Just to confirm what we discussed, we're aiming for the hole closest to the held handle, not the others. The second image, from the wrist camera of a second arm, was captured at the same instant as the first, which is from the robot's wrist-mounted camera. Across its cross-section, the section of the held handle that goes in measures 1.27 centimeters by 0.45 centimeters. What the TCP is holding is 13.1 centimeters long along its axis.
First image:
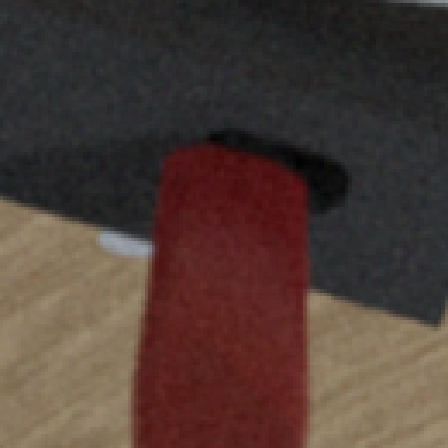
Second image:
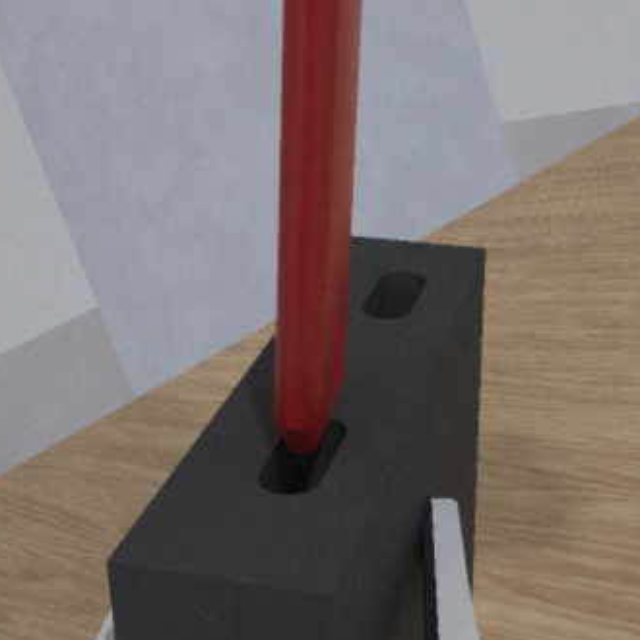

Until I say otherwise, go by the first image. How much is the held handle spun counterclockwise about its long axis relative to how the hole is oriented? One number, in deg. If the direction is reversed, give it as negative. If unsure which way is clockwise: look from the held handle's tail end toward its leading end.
2
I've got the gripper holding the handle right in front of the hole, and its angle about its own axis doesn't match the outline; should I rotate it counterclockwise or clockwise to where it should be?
Rotate it 2° clockwise.
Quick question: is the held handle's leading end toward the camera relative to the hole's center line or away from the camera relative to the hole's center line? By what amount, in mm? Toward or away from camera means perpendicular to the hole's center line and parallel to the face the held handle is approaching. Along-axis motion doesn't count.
toward, 0.3 mm
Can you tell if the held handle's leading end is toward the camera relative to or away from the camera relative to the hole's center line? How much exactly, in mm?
toward, 0.3 mm
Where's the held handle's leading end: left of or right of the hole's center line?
left
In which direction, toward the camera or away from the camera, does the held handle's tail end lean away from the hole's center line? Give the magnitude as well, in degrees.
toward, 3°
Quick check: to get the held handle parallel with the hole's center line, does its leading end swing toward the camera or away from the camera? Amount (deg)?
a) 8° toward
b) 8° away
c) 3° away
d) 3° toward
d
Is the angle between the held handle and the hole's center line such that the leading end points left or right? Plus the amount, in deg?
left, 1°
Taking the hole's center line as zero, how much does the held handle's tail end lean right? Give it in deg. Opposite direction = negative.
1
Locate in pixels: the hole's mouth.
[273, 170]
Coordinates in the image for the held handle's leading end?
[235, 165]
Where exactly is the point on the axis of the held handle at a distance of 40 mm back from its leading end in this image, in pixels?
[222, 374]
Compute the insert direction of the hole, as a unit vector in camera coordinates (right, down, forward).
[-0.05, -0.40, 0.92]
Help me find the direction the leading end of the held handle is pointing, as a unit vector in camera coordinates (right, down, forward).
[-0.07, -0.35, 0.94]
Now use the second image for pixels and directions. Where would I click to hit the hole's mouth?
[303, 453]
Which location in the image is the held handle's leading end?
[308, 432]
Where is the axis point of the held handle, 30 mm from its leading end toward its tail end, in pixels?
[319, 123]
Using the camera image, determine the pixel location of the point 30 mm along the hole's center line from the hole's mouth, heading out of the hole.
[294, 135]
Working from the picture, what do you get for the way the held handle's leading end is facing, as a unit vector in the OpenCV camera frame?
[-0.06, 0.90, 0.43]
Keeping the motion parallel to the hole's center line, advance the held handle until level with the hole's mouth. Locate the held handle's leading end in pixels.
[308, 434]
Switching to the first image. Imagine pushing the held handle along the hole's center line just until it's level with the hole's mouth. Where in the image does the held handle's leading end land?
[235, 164]
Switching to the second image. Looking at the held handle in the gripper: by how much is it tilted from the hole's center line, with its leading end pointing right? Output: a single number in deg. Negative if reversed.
-3
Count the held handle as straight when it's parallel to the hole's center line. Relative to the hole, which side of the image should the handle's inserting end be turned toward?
Right
